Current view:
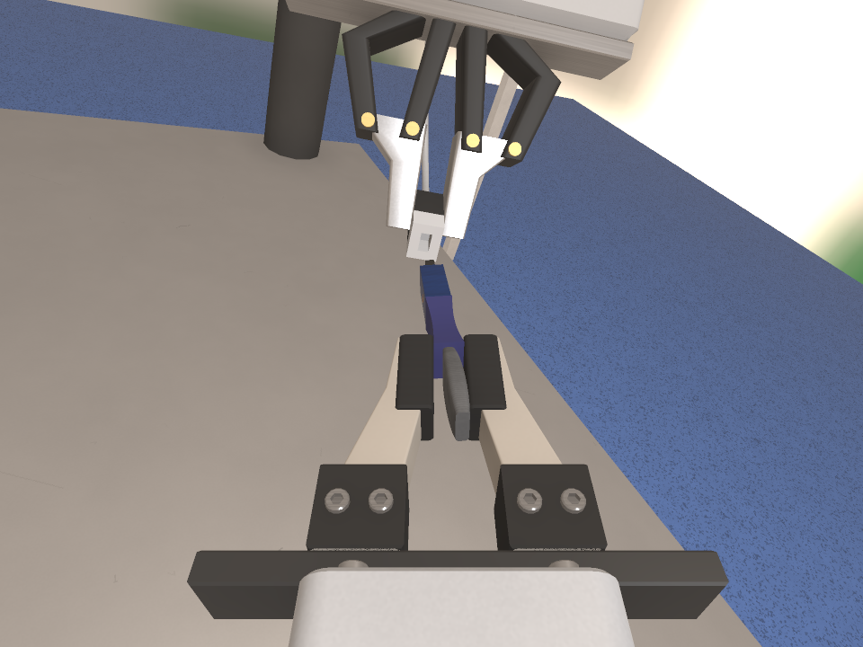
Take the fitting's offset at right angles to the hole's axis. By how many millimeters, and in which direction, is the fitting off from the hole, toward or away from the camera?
2.4 mm away from the camera
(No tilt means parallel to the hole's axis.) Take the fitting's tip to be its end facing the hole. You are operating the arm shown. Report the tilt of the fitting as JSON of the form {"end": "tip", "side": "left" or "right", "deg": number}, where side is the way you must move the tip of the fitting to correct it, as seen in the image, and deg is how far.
{"end": "tip", "side": "right", "deg": 5}
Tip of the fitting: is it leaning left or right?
Left.
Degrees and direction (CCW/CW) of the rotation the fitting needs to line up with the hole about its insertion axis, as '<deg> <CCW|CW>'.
11 CW
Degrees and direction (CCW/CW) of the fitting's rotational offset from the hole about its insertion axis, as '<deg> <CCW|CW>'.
11 CCW
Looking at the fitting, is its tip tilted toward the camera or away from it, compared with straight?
away
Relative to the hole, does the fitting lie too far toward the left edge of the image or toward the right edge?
It lies too far toward the right edge.
